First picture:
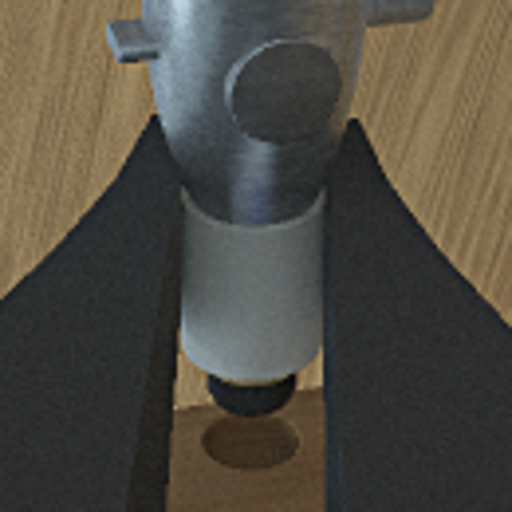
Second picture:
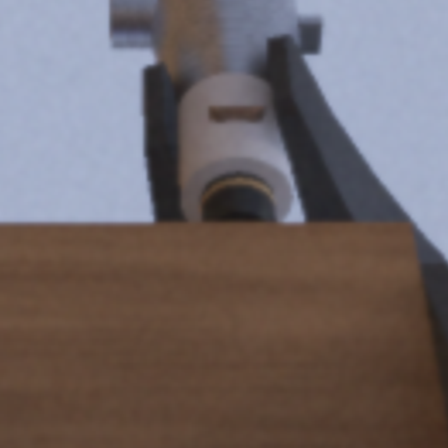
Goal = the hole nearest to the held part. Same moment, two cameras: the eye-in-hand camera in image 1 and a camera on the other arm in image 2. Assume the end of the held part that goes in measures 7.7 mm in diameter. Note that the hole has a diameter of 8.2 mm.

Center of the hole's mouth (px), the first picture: [251, 439]
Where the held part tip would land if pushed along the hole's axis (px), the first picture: [251, 439]
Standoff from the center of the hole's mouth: 4.6 mm
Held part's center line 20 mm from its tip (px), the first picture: [253, 188]
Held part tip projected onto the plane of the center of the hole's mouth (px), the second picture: [242, 266]
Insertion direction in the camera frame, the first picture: [-0.02, 0.91, 0.41]
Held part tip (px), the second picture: [239, 234]
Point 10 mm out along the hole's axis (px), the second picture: [237, 199]
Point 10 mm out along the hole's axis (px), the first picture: [252, 340]
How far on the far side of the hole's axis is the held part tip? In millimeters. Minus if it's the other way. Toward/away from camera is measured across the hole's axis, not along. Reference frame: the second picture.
0.0
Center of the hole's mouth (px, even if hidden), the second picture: [242, 266]
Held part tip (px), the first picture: [251, 394]
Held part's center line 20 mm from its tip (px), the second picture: [230, 111]
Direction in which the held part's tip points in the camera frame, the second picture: [0.00, 0.66, -0.75]
